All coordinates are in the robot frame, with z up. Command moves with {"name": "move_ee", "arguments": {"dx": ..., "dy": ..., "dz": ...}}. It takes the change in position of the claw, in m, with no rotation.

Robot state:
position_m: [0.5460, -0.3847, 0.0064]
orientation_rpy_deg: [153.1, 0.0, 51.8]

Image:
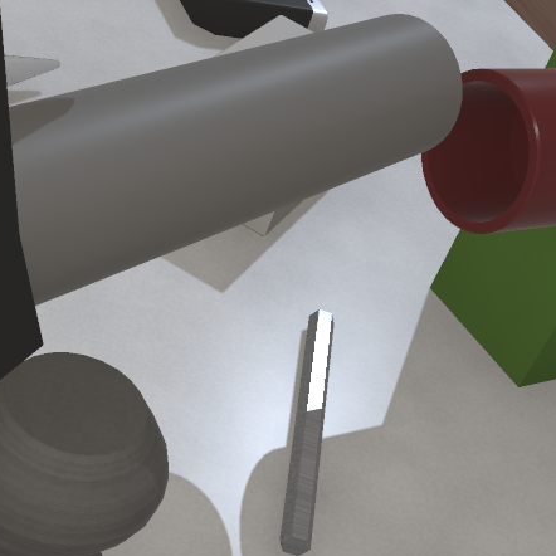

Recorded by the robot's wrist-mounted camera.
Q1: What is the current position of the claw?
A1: [0.5460, -0.3847, 0.0064]

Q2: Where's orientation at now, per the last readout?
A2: [153.1, 0.0, 51.8]

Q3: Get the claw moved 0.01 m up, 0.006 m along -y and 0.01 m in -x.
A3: {"name": "move_ee", "arguments": {"dx": -0.0100, "dy": -0.0060, "dz": 0.0100}}
